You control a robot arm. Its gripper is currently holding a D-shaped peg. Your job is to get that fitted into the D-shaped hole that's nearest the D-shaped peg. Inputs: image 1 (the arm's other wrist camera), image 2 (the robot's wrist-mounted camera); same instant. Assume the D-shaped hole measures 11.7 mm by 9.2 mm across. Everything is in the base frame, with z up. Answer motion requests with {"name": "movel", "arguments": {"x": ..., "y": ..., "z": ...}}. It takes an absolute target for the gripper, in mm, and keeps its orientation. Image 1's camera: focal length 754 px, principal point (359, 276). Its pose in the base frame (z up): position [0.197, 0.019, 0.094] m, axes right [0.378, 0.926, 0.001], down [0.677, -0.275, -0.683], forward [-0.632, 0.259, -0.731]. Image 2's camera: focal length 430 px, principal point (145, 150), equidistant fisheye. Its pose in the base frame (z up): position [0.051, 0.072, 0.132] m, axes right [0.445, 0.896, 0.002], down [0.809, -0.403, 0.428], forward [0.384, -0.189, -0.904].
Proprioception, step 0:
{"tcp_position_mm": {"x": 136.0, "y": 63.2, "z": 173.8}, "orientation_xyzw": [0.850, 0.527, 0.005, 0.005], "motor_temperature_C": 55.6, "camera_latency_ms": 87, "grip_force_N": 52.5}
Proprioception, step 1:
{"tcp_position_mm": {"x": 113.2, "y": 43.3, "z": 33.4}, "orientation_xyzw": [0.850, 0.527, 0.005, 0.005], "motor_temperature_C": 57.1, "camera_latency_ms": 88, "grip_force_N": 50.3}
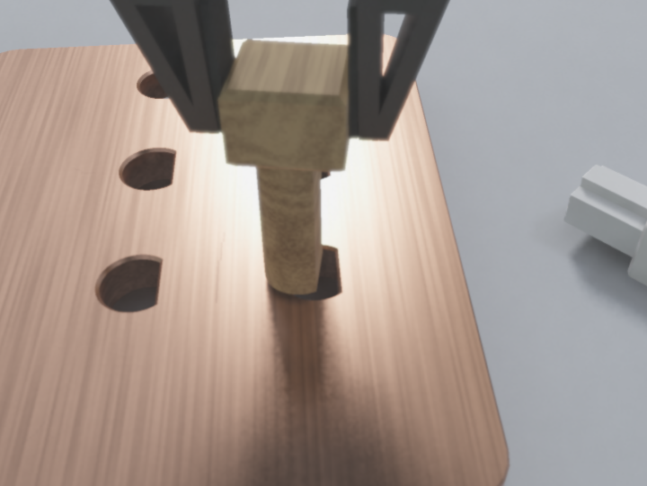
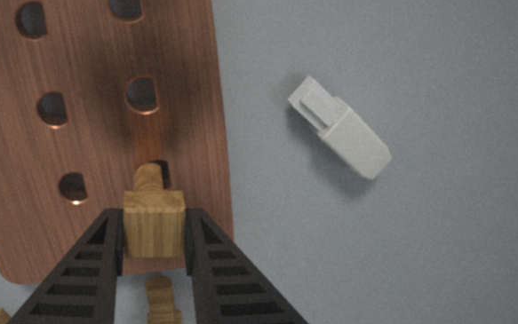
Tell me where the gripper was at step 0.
{"x": 136.0, "y": 63.2, "z": 173.8}
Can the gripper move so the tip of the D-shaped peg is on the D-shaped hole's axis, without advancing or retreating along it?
{"name": "movel", "arguments": {"x": 113.9, "y": 45.9, "z": 33.4}}
